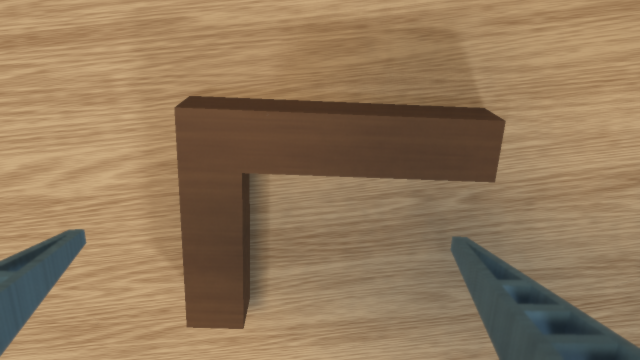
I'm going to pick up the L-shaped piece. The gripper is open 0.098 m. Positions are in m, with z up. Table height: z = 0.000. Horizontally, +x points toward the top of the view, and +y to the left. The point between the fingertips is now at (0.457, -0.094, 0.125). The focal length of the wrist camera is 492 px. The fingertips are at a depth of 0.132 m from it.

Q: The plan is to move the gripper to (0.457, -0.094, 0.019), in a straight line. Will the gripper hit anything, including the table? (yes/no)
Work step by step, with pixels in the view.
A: Path of the gripper's tip: (269, 239) to (288, 137)
Height above the table: 0.125 m to 0.019 m
After 0.097 m, a finger hits the L-shaped piece at (395, 141).
Answer: yes
